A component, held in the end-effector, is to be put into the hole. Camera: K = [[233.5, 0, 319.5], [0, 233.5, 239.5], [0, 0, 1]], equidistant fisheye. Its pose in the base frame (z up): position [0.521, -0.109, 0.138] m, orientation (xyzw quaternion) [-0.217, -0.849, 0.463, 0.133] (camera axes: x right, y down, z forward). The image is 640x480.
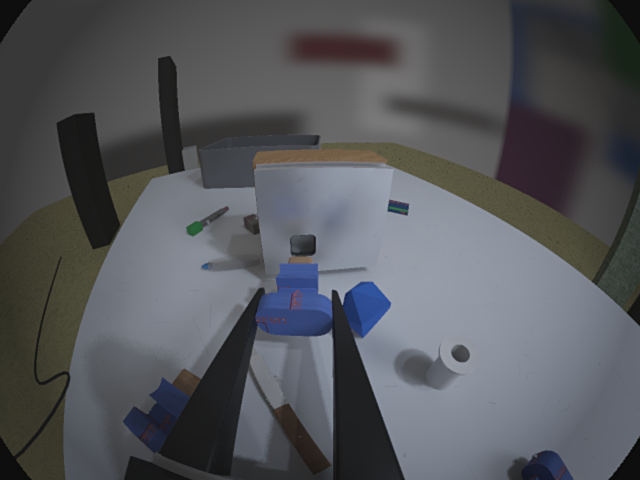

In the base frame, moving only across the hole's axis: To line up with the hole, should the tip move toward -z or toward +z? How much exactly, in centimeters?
0.21 cm +z
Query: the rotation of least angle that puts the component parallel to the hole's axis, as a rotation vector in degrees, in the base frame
[-1, 0, 10]
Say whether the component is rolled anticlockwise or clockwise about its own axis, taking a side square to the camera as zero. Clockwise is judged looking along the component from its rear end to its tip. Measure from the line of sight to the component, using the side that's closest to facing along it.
anticlockwise
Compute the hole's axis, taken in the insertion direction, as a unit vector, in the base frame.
[-0.35, -0.94, 0.00]
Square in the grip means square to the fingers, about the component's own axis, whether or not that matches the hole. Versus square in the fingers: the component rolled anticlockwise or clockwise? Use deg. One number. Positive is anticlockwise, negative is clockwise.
+1
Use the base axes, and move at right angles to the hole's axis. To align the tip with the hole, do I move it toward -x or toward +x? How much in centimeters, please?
0.33 cm -x
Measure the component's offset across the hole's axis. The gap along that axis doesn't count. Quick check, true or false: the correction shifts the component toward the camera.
True
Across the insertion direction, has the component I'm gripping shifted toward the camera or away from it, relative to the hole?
It has shifted away from the camera.
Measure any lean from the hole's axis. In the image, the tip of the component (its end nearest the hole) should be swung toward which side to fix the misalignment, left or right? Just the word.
left
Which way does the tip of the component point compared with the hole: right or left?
Right
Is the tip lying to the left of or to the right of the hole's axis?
left
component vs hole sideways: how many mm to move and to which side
3.7 mm, right
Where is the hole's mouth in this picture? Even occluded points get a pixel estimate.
(303, 246)
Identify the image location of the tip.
(301, 265)
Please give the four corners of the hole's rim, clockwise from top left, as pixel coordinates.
(290, 236), (315, 235), (314, 254), (291, 256)
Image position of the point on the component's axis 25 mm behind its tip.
(297, 290)
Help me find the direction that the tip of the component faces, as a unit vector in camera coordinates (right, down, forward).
[0.02, -0.52, 0.85]
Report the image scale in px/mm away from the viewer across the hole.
1.1
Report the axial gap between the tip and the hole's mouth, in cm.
2.12
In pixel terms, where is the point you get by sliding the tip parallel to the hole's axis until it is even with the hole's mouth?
(298, 248)
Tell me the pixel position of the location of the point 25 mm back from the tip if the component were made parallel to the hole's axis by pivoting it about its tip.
(304, 290)
